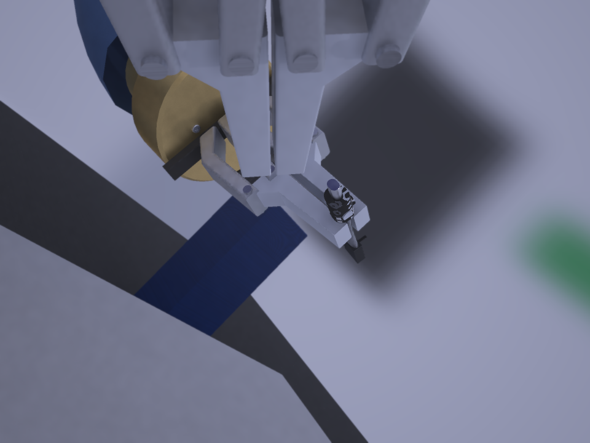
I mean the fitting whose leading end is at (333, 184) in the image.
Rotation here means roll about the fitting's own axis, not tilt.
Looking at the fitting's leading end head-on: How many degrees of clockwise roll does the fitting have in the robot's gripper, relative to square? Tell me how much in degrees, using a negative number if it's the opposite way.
+8.1
